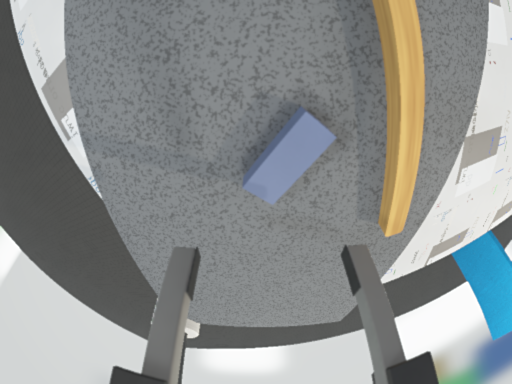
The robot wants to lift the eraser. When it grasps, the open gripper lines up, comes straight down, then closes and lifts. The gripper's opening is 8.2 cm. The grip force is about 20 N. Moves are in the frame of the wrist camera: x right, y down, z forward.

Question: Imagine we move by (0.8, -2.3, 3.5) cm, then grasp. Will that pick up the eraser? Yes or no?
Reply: No

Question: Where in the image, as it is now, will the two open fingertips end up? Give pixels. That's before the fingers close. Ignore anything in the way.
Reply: (222, 206) and (335, 206)
